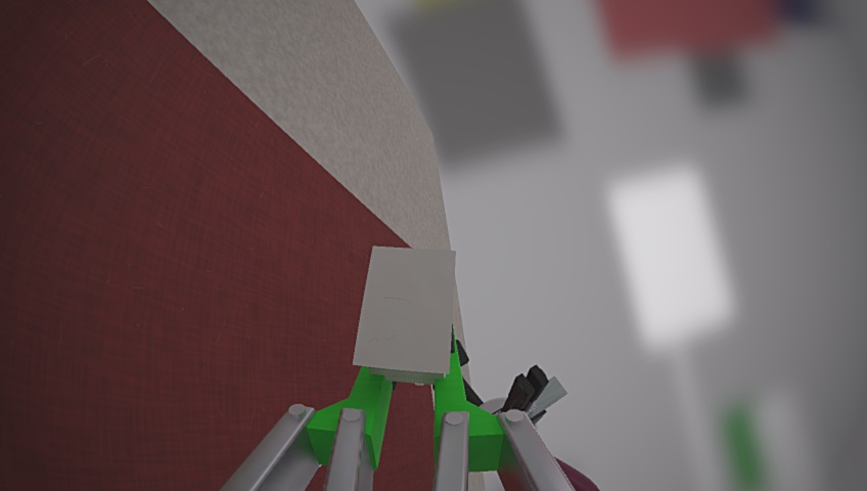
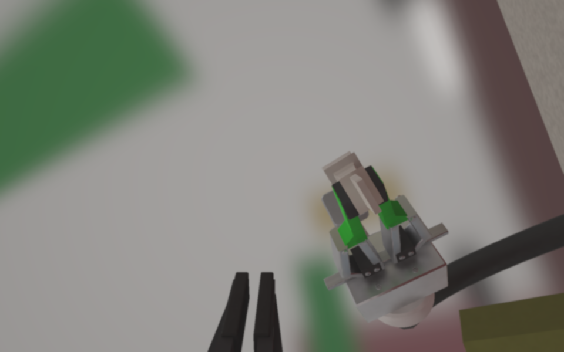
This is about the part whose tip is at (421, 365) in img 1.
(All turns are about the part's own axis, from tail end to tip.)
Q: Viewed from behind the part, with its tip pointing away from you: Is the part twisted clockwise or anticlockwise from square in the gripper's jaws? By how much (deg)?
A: Clockwise, 4°
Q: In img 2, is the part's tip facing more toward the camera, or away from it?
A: Toward
